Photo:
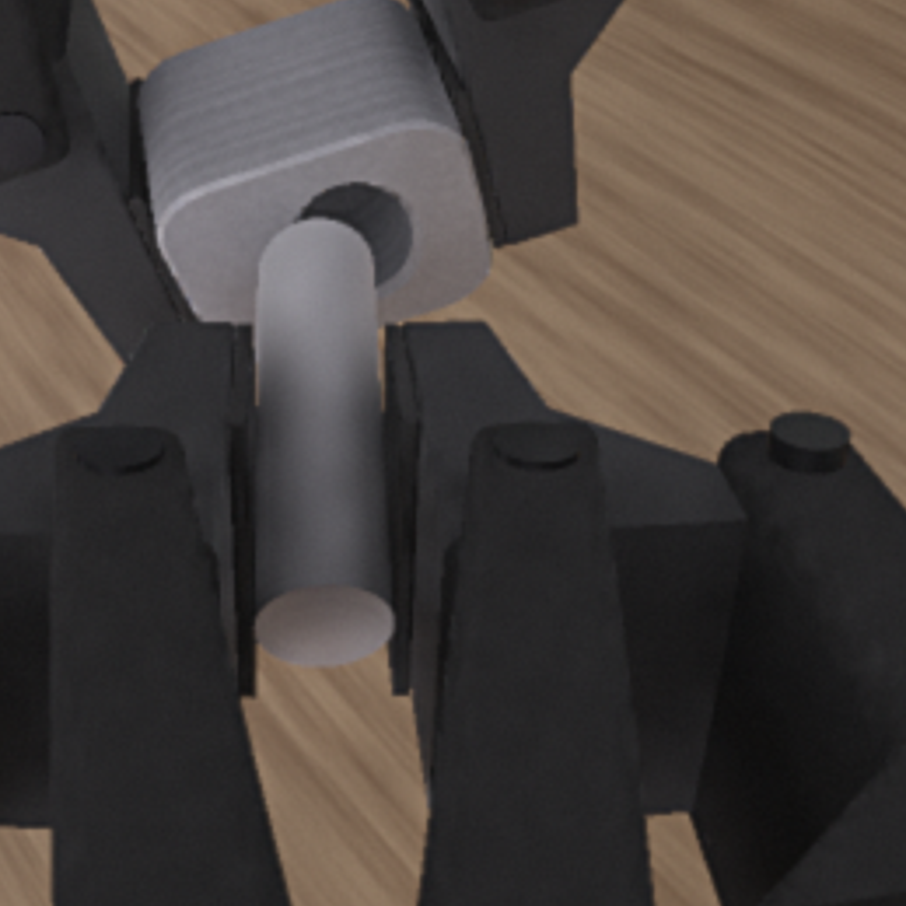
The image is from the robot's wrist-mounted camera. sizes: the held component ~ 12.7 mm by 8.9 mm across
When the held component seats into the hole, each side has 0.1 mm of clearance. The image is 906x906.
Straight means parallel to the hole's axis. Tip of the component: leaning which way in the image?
Right
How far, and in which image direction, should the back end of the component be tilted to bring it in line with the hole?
10° to the right
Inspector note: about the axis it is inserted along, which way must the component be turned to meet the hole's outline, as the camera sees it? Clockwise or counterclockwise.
counterclockwise
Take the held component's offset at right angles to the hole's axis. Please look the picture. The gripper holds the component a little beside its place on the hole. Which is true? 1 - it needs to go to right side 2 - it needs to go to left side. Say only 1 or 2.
1
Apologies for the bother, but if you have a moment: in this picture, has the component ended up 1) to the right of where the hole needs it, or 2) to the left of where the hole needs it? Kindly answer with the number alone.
2
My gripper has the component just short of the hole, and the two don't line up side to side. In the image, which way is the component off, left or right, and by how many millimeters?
Left, 3.7 mm
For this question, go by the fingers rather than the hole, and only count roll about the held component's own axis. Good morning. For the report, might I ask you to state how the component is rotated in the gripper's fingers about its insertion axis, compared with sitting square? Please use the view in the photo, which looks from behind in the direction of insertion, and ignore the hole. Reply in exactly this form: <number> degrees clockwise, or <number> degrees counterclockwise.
3 degrees clockwise
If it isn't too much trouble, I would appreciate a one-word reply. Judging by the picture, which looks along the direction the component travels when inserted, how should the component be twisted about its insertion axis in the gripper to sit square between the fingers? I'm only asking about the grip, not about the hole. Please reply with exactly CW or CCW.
CCW
